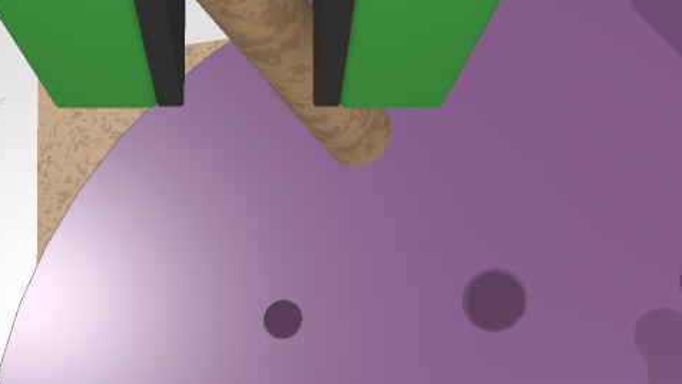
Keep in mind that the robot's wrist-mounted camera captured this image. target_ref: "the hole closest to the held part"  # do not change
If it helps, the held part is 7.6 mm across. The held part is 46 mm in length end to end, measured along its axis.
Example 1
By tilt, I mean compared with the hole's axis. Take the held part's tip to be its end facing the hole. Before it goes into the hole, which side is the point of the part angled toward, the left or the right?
It's angled toward the right.

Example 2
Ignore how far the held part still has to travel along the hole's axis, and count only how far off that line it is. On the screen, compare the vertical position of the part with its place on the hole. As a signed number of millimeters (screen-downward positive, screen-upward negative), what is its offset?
-7.3 mm

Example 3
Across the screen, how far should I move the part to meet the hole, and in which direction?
7.7 mm to the right

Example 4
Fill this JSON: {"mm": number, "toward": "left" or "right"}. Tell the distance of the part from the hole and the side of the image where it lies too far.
{"mm": 7.7, "toward": "left"}

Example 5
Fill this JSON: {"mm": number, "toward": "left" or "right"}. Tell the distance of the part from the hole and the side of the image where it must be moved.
{"mm": 7.7, "toward": "right"}

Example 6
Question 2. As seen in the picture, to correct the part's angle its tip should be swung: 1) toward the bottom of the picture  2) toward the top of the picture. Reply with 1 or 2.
2
